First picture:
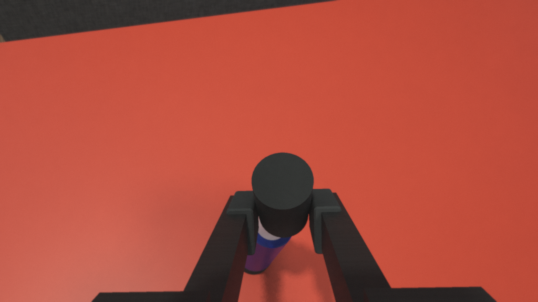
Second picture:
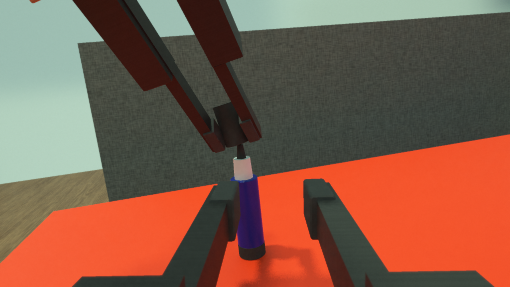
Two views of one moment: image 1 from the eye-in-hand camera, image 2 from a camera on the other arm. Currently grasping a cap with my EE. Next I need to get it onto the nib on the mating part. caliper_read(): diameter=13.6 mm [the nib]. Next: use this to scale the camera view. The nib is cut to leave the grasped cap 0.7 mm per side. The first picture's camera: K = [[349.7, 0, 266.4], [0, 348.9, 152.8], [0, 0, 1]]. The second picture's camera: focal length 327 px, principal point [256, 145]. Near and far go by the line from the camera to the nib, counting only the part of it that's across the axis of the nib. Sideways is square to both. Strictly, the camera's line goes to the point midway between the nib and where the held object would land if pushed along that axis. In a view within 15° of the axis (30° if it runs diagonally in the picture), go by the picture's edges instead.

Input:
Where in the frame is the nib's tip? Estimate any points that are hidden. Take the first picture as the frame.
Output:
[283, 203]
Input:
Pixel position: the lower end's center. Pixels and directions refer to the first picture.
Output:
[283, 213]
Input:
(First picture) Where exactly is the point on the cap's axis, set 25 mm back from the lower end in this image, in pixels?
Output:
[282, 185]
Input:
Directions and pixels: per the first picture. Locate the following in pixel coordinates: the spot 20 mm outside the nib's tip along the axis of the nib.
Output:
[295, 181]
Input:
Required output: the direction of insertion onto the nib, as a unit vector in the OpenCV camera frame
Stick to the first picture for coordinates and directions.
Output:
[-0.16, 0.48, 0.86]
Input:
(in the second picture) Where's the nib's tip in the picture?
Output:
[240, 144]
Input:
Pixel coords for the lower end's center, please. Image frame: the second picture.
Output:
[238, 143]
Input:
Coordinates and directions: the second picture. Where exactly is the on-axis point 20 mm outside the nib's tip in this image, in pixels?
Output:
[236, 117]
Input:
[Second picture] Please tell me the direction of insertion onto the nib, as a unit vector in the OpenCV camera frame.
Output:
[0.10, 0.98, 0.19]
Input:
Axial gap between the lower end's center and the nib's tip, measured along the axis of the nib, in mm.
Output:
2.0 mm
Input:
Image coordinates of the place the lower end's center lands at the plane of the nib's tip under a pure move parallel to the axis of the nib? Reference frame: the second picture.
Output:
[238, 146]
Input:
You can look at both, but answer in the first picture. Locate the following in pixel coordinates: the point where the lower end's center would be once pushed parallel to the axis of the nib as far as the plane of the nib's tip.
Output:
[282, 215]
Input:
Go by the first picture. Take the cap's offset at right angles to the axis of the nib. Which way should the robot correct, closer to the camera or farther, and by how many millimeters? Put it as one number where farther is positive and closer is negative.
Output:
+3.9 mm
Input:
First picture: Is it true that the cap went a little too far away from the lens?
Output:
No
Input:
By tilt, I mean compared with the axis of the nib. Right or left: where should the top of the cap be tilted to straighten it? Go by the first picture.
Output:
right
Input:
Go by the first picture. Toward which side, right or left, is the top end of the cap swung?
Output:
left
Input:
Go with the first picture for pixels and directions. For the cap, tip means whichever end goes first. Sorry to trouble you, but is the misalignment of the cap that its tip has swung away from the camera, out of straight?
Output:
Yes
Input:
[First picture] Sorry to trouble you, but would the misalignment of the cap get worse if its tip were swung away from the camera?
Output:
Yes
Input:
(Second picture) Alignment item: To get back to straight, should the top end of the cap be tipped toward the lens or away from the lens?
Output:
The top end should be tipped 2° toward the lens.
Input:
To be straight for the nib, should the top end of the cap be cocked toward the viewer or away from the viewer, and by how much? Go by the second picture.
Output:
Toward the viewer, 2°
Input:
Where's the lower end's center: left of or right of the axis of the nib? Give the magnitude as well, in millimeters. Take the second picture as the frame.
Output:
left, 1.2 mm
